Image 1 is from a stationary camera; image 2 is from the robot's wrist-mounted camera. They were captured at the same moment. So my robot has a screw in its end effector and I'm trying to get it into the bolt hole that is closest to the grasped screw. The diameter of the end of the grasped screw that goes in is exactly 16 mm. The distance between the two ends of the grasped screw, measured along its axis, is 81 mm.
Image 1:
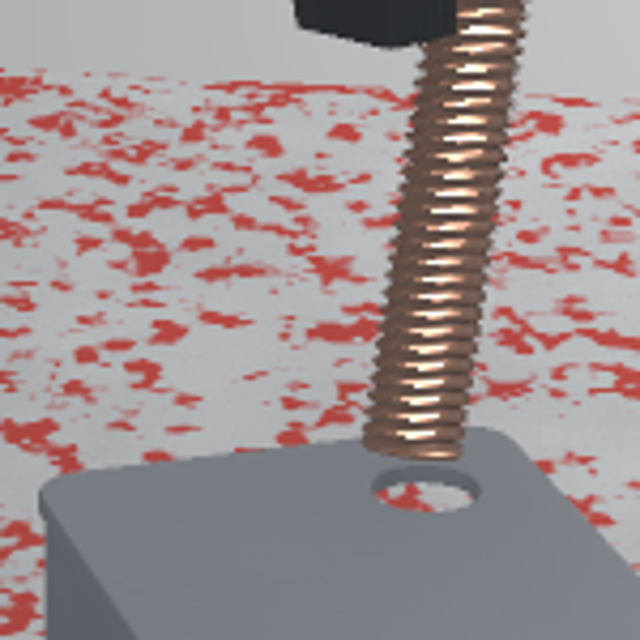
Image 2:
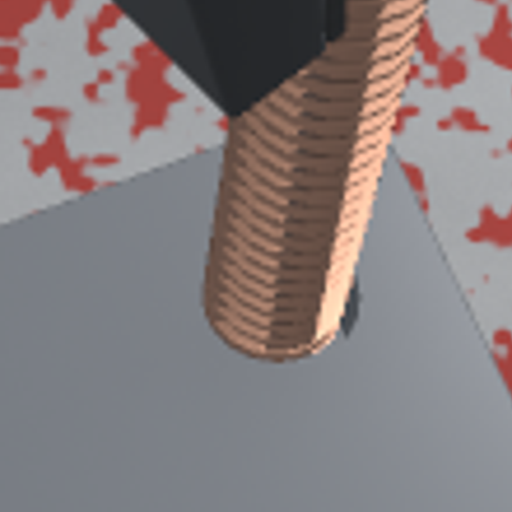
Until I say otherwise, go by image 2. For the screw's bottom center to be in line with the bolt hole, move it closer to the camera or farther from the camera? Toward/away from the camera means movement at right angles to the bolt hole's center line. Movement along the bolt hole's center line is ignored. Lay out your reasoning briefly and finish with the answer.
Image 2: bottom at (271, 305), bolt hole at (289, 297)
Image 1: bottom at (410, 450), bolt hole at (425, 488)
Let g be the gap along the axis, d the offset away from image 2's camera, and s the offset to the right in image 2
s ≈ -1.9 mm
In image 2 it looks -1.2 mm out along the axis: 0.35 g + 0.94 d + 0.01 s = -1.2
In image 1 it looks 5.5 mm out along the axis: 0.91 g + 0.41 d - 0.06 s = 5.5
Solving: g = 7.8 mm, d = -4.2 mm
=> farther
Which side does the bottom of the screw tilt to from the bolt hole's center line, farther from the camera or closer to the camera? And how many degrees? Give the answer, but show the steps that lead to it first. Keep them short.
If it were straight, the screw would be seen about 20° from end-on
It's seen about 35° from end-on
Its rear end leans 35 - 20 = 15° farther from the camera, so its bottom points closer to the camera
=> 15 deg closer
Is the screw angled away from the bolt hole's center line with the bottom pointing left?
yes
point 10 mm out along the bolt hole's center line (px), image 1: (429, 427)
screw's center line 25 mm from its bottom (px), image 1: (435, 284)
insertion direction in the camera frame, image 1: [0.02, 0.86, 0.51]
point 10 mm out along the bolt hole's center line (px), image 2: (292, 265)
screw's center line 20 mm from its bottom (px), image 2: (294, 196)
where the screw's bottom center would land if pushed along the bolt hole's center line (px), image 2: (268, 329)
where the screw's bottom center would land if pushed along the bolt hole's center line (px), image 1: (408, 498)
